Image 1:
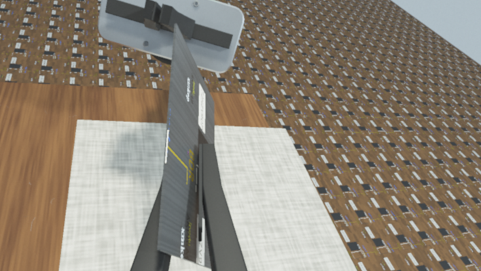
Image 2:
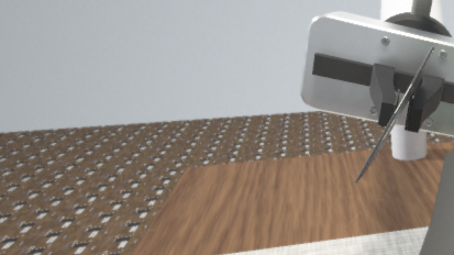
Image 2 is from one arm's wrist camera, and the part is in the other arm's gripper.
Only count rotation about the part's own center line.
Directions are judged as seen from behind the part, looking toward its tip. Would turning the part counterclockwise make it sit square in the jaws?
no
